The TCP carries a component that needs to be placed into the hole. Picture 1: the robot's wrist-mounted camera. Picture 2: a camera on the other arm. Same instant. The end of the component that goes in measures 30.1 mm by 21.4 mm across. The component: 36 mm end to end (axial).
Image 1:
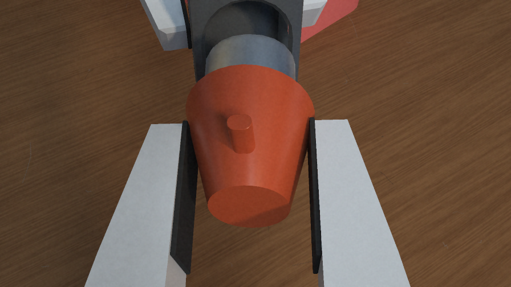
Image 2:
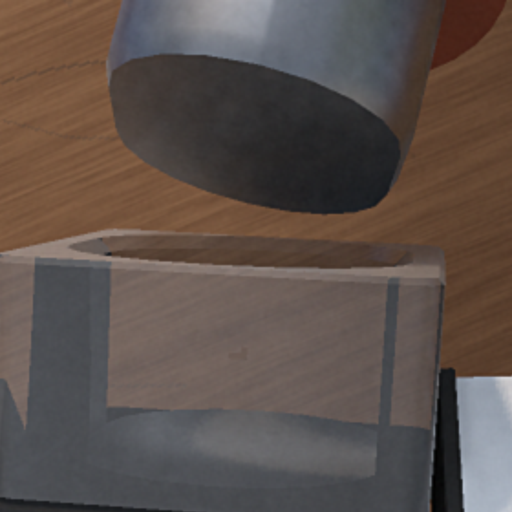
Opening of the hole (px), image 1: (247, 56)
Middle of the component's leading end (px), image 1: (251, 72)
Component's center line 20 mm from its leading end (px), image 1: (250, 142)
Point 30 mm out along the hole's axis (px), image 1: (267, 130)
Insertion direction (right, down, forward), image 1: [-0.15, -0.66, 0.74]
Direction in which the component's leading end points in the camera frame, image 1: [0.01, -0.88, 0.47]
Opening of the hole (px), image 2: (247, 249)
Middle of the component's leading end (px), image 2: (252, 143)
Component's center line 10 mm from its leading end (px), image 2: (285, 11)
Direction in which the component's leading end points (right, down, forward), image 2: [-0.24, 0.96, -0.13]
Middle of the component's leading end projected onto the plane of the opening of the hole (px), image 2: (247, 249)
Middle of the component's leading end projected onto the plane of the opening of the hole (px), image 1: (247, 56)

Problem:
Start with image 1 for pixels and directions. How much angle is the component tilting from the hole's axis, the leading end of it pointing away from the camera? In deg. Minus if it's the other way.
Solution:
-18

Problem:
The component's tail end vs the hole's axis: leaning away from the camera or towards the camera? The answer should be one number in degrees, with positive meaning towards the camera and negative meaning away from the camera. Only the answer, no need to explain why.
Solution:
-18

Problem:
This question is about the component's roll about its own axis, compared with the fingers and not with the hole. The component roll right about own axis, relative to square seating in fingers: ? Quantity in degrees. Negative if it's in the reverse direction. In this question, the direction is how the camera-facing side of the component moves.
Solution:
0

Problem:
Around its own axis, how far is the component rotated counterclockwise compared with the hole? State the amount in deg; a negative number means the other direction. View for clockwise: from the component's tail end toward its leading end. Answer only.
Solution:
5

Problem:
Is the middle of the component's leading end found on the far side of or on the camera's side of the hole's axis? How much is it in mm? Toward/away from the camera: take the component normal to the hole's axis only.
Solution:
Camera's side, 0.1 mm

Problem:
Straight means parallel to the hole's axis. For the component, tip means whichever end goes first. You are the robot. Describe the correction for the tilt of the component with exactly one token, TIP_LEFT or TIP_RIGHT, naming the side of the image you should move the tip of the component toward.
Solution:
TIP_LEFT

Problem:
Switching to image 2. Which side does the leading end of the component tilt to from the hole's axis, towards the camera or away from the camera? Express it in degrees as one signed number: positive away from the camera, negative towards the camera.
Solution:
-19

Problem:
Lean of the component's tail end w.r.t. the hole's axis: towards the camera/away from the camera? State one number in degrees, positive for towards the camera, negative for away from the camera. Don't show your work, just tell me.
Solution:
-19
